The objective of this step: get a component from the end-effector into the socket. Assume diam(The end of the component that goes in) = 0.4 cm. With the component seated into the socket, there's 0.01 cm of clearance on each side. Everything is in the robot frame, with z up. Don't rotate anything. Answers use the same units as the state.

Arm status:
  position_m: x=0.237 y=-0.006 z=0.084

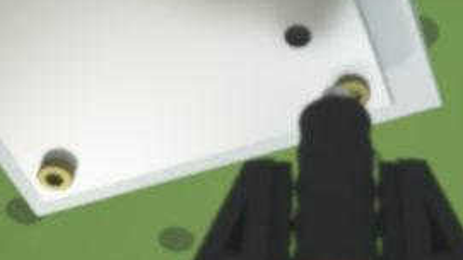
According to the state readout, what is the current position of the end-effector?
x=0.237 y=-0.006 z=0.084
